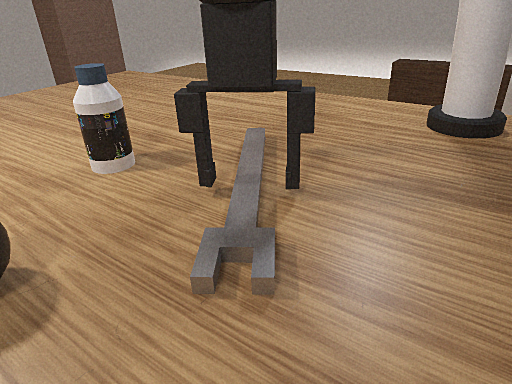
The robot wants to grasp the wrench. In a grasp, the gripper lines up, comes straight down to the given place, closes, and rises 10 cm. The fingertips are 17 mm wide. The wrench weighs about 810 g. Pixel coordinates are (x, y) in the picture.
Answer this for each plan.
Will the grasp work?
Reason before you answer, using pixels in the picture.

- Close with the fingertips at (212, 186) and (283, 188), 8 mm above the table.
Way in: clear.
The fingers overlap it by 6 mm from their tips.
Width at the pads: 24 mm
Once gripped, the pads press on it about 5° from head-on.
Weight: about 810 g
Center of mass: (247, 188), 0 mm horizontally from the middle of where it's gripped
The pads can hold that.
Answer: Yes
